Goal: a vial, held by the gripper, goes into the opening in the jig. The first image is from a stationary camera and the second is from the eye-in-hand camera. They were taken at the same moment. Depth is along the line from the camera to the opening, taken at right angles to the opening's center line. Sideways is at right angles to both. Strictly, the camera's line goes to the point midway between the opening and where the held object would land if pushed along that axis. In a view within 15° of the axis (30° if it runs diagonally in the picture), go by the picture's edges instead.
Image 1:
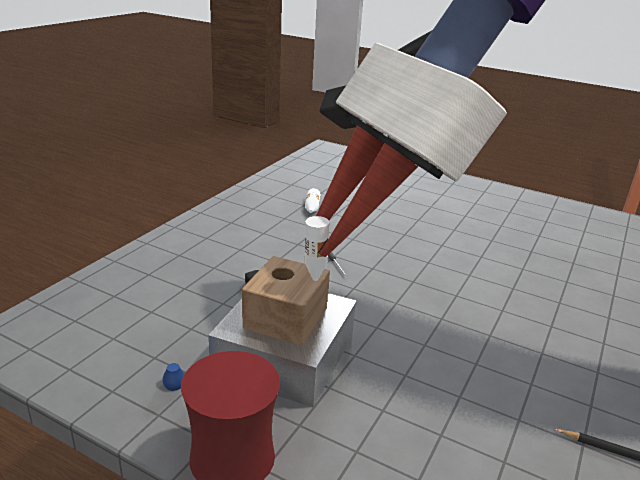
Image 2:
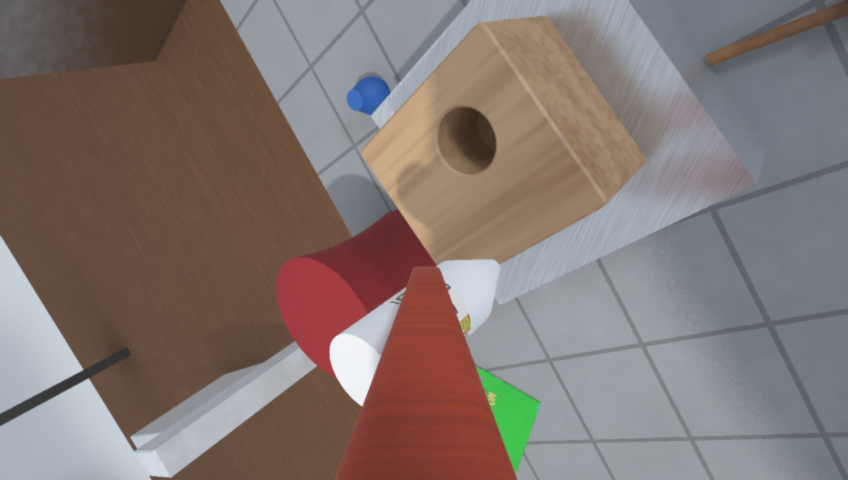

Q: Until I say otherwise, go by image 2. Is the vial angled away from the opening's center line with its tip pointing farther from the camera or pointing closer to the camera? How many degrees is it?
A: Closer, 1°
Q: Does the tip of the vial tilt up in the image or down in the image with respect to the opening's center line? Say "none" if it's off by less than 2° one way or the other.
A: none
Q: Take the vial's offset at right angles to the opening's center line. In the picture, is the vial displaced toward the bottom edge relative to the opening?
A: Yes
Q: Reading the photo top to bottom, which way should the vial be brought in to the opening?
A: Toward the top
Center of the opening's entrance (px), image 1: [282, 273]
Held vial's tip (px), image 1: [315, 279]
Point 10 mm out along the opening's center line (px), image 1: [283, 264]
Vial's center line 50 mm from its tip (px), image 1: [317, 229]
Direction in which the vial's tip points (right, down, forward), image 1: [-0.03, 0.87, 0.49]
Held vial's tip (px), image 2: [492, 266]
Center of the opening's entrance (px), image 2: [464, 142]
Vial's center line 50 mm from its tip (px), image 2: [383, 357]
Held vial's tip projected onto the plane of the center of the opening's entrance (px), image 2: [507, 253]
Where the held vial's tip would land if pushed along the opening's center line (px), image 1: [314, 288]
